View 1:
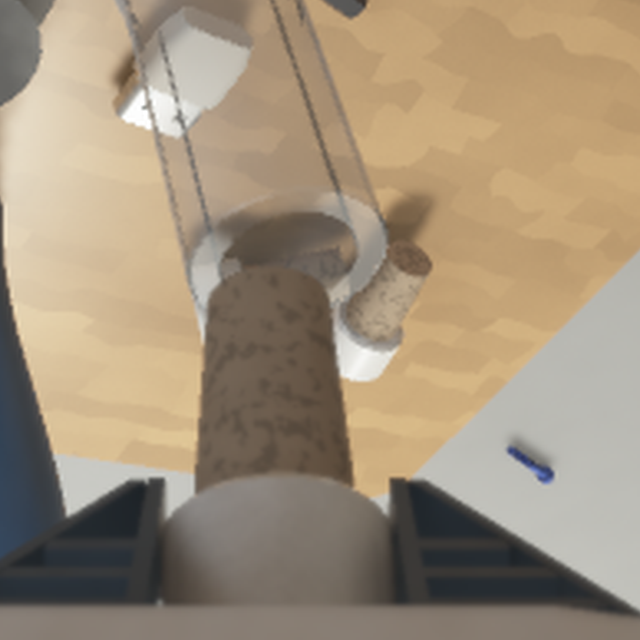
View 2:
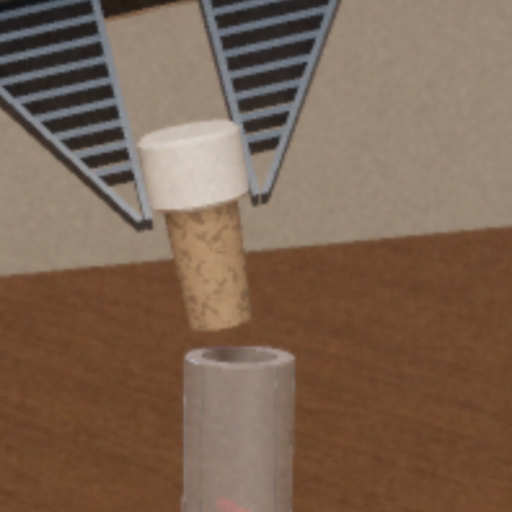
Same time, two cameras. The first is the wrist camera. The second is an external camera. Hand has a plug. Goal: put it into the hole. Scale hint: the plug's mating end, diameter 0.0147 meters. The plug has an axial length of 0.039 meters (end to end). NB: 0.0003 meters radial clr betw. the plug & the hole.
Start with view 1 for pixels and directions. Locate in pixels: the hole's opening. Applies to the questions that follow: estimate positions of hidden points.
(289, 261)
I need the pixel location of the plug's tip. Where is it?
(268, 305)
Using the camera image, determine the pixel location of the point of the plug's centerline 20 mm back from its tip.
(274, 478)
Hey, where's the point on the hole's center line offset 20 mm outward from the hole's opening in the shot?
(335, 416)
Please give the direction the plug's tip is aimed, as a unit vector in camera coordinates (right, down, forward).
[-0.03, -0.74, 0.67]
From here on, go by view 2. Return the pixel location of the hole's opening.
(239, 355)
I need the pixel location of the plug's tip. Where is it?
(220, 321)
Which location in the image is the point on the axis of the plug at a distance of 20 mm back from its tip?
(203, 225)
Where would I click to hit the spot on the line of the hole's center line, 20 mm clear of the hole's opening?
(241, 257)
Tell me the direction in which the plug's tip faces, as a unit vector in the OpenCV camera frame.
[0.19, 0.96, 0.19]
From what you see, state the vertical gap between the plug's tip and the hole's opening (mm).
7
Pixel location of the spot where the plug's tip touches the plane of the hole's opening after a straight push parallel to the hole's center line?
(220, 354)
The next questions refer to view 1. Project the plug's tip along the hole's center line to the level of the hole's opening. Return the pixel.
(254, 256)
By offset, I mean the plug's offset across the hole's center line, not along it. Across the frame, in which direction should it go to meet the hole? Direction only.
right
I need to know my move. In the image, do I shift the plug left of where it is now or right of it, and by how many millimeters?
Right of it, 3 mm
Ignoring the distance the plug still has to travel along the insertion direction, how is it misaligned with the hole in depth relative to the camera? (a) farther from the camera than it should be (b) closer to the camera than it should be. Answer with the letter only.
b
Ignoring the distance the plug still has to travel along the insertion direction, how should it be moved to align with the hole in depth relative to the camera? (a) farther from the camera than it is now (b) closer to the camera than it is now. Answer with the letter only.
a
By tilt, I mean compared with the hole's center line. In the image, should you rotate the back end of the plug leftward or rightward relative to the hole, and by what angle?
Rightward, 11°
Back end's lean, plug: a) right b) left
b
